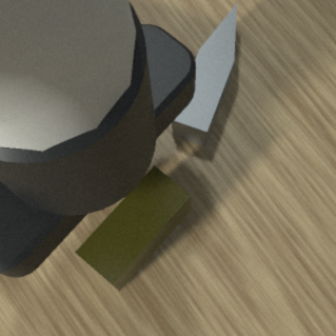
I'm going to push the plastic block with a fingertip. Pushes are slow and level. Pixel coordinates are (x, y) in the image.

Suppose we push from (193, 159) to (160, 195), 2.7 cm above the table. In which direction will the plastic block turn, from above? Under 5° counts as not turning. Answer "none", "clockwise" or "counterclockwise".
none
